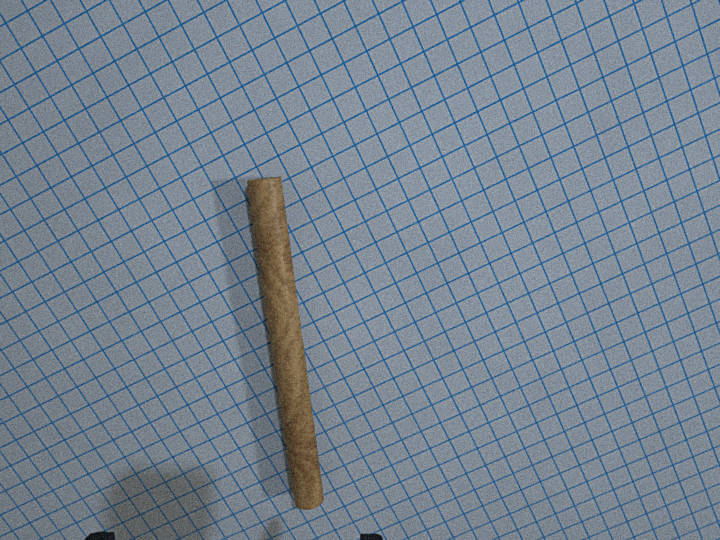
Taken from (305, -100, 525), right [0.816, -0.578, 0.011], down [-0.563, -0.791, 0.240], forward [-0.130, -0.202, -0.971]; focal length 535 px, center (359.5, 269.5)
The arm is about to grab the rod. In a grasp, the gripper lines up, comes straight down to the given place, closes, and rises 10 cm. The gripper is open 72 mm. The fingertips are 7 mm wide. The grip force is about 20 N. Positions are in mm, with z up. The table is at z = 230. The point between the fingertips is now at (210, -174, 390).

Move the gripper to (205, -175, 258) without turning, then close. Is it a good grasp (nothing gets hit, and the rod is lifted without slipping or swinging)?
No.

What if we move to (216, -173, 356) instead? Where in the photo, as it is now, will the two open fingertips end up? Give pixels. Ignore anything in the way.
(165, 459) and (369, 461)

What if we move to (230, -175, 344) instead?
(210, 424) and (402, 426)

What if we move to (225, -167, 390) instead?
(137, 495) and (387, 497)

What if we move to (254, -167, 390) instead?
(214, 445) and (470, 447)
